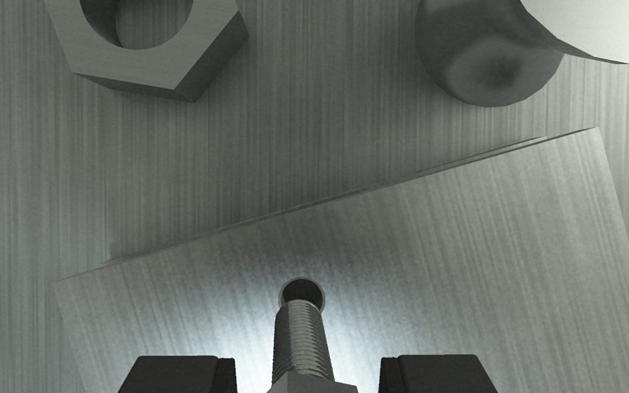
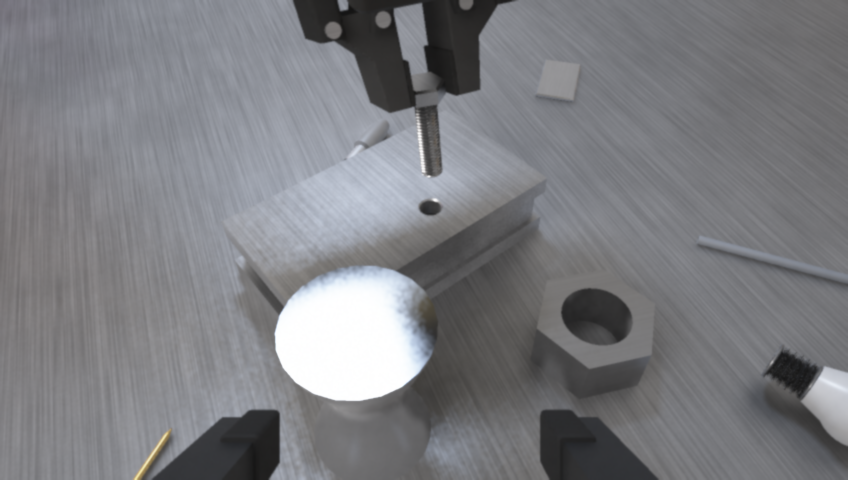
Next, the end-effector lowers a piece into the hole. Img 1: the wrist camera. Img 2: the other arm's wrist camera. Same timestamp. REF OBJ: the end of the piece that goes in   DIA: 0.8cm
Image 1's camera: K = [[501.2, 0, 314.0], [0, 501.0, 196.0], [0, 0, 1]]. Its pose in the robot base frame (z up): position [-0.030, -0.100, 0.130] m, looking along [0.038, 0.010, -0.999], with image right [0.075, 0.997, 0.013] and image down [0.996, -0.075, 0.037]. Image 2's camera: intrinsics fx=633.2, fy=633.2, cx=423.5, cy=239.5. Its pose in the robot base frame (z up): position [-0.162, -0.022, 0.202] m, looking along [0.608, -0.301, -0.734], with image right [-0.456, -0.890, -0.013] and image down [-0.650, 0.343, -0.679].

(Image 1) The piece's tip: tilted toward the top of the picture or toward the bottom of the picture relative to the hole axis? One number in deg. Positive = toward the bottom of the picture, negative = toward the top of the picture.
-4.6

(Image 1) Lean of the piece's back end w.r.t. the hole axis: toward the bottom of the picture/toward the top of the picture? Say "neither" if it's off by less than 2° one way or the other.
down

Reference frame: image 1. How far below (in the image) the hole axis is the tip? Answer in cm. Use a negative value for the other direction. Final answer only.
-0.12

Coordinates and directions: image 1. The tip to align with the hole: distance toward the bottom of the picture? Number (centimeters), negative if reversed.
+0.12

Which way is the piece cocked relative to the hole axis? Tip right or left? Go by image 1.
left

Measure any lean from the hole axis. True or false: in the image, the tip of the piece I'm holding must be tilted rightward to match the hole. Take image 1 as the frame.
True
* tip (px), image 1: [298, 321]
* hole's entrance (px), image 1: [301, 300]
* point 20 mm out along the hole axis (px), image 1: [300, 330]
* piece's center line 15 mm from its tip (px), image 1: [301, 362]
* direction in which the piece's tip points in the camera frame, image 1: [-0.06, -0.12, 0.99]
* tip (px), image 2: [432, 171]
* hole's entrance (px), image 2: [430, 206]
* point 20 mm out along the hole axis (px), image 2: [430, 167]
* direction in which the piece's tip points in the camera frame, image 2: [0.09, 0.72, 0.69]
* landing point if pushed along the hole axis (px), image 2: [432, 208]
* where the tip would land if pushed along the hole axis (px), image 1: [300, 294]
